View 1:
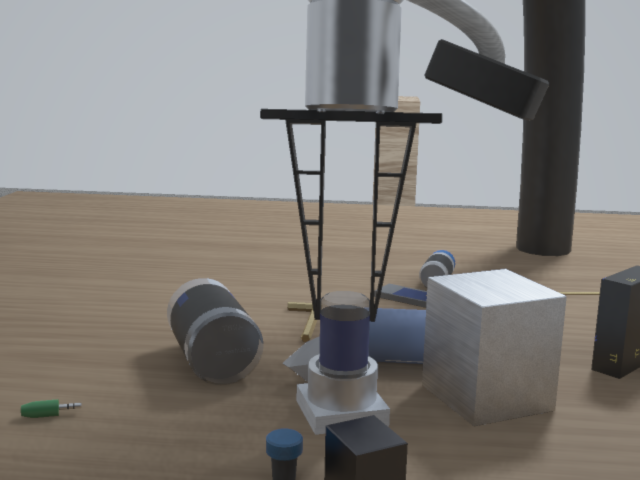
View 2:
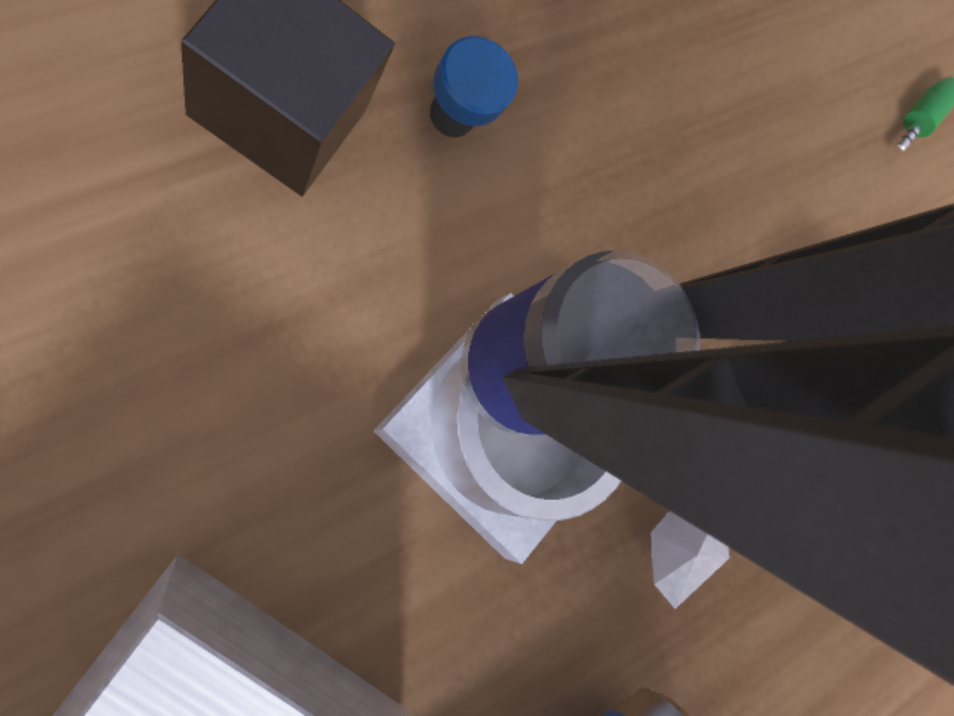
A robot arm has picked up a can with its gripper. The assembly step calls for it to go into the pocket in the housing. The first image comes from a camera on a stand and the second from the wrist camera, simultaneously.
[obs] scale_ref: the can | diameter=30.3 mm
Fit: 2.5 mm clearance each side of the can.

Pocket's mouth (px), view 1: [342, 364]
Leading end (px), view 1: [343, 372]
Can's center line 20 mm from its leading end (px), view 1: [344, 342]
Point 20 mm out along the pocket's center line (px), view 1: [343, 334]
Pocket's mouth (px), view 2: [551, 421]
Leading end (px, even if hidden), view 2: [522, 368]
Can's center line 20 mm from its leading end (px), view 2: [558, 357]
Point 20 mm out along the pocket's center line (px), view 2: [590, 415]
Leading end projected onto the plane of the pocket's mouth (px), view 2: [521, 368]
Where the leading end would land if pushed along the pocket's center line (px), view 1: [343, 372]
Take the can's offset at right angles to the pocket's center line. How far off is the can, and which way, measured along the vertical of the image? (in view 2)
13.0 mm toward the top
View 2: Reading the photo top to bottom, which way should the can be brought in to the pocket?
Toward the bottom
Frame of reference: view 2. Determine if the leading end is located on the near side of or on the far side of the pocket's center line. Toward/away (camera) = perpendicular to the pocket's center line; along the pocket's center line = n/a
Near side
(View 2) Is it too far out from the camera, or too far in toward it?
Too far in toward the camera, 4.3 mm.
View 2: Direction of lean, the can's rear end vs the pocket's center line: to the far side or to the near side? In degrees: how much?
0°
